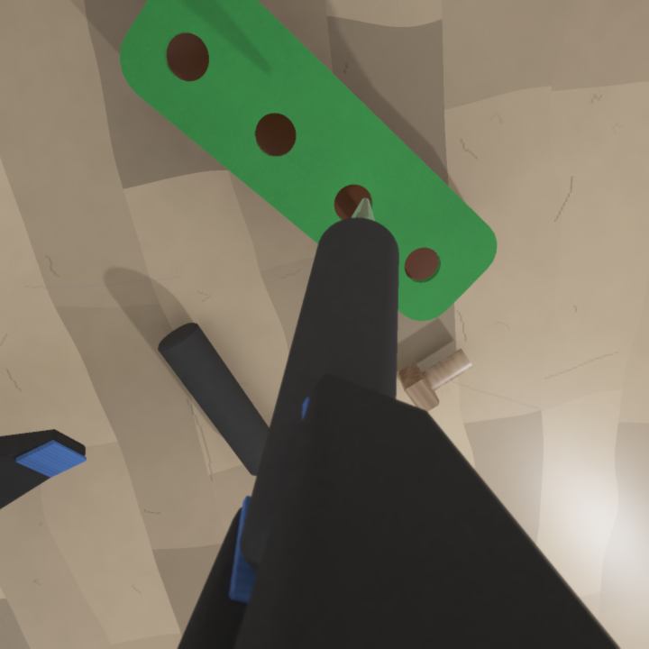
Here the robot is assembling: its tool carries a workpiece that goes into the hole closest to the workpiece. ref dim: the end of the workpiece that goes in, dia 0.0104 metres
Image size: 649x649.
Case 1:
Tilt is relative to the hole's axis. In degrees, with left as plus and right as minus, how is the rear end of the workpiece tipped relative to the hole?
+10°
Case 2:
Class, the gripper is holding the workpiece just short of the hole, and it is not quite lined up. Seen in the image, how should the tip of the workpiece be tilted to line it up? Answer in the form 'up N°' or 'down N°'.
down 15°
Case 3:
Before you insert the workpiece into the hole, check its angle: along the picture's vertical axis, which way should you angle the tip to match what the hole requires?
Down
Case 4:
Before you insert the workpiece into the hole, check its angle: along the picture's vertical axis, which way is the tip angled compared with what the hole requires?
Up
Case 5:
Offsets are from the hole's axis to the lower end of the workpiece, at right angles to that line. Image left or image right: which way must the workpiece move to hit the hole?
Image left
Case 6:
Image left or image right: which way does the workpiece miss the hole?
Image right
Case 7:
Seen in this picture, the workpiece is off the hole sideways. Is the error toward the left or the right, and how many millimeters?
Toward the right, 1 mm
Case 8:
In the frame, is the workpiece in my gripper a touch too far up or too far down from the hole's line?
up
